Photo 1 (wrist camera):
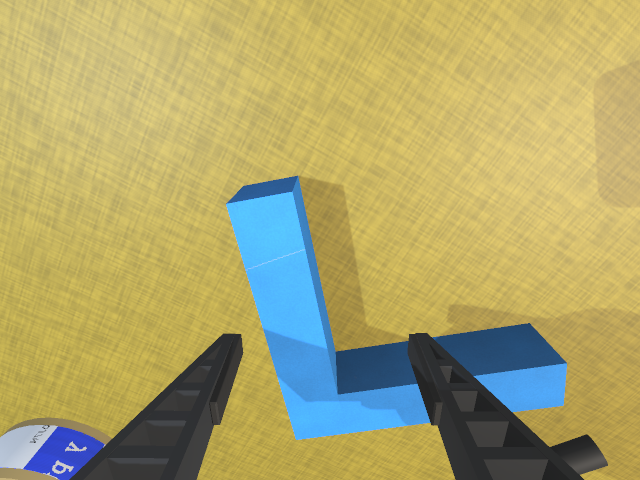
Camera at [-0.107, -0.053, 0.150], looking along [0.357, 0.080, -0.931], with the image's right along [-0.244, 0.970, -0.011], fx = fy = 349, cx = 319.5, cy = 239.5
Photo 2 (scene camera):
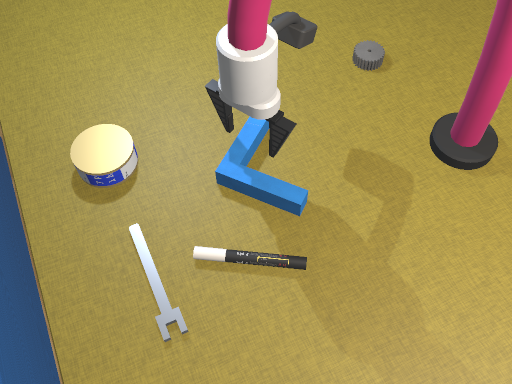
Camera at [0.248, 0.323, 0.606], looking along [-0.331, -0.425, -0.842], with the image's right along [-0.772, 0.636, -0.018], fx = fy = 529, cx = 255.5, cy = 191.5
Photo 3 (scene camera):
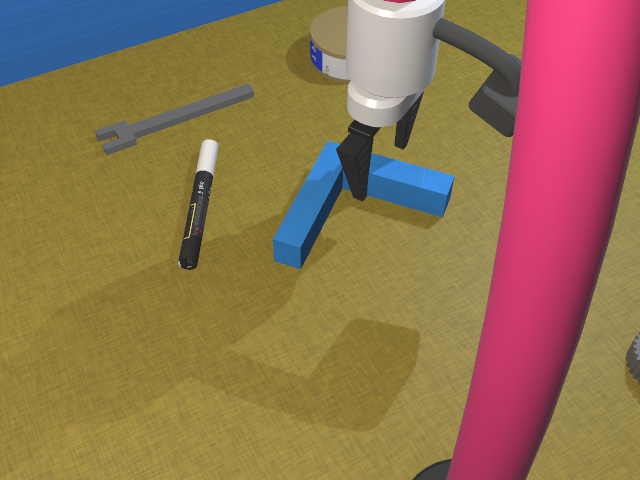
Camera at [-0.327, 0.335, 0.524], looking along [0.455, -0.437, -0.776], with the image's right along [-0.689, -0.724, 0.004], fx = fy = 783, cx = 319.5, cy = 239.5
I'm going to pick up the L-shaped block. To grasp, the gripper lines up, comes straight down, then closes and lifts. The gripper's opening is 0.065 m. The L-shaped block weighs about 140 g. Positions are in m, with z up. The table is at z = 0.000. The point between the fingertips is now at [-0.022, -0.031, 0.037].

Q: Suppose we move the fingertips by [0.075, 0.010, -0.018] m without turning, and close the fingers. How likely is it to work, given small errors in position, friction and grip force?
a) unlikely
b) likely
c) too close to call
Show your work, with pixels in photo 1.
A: Open fingertips: [245, 439] and [370, 439]
Their height above the table: 0.019 m
Way in: clear.
Between the pads: nothing. They close 0.008 m to the side of it.
Answer: a
